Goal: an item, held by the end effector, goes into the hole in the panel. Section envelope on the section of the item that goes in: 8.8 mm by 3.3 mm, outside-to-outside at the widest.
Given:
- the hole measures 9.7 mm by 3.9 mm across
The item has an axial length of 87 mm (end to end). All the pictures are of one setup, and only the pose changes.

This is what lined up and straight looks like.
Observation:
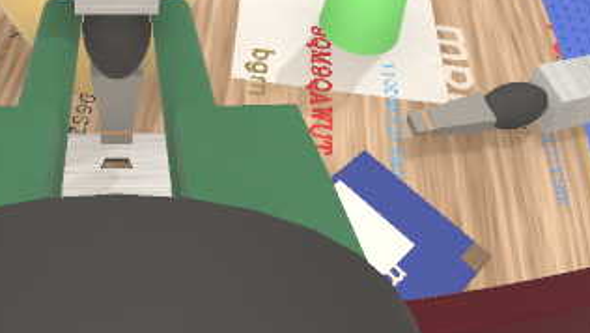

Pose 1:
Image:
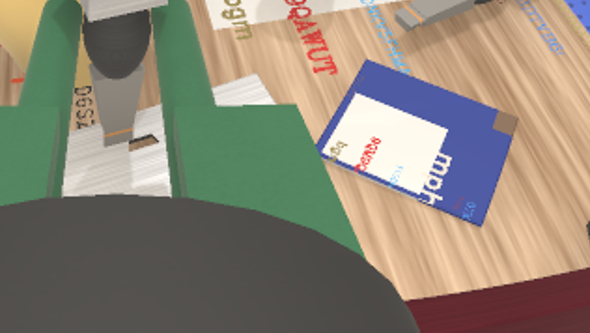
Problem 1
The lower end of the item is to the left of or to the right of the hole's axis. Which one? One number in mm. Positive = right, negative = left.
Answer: -7.2
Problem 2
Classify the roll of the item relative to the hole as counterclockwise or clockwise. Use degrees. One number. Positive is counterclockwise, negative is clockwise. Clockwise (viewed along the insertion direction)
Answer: 1.0

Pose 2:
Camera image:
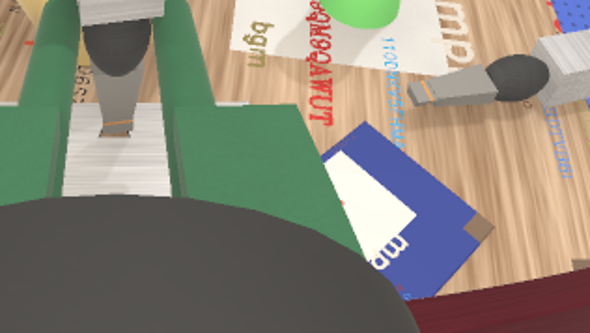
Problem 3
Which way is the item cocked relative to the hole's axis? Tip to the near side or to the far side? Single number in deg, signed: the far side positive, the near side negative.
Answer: 5.5
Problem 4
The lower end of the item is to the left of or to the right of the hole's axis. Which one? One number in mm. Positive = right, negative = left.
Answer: 0.8
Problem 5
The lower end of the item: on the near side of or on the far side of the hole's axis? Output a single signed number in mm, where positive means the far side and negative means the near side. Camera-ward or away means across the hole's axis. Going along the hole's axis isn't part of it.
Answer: -1.2
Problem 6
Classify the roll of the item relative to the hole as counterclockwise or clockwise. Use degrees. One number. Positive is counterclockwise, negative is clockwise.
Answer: 9.0

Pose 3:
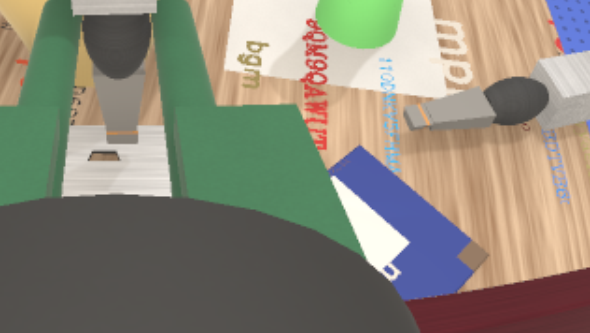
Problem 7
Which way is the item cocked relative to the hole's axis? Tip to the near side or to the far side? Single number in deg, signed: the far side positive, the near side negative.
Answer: 0.0
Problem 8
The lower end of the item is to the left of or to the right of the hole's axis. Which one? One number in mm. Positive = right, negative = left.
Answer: 5.3
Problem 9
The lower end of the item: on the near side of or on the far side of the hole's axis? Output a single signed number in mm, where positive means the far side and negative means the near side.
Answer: 1.0
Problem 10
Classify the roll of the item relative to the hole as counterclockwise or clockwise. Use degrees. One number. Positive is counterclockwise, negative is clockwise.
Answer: 0.5

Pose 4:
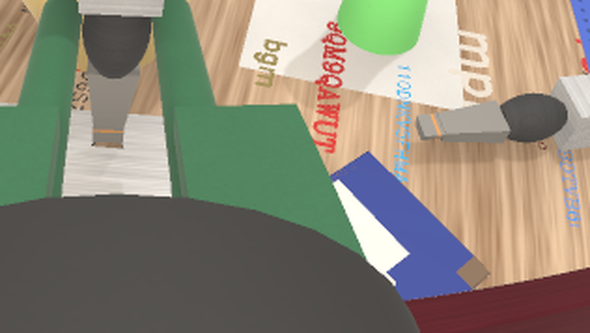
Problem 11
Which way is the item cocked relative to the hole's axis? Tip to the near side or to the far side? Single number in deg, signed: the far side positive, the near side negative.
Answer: 0.7
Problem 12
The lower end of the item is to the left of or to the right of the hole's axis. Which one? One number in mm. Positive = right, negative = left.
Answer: -0.2
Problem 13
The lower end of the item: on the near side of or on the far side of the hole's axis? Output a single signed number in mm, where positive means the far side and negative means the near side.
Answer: -1.7
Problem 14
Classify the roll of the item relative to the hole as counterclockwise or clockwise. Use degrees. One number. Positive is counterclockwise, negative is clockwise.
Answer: 5.9
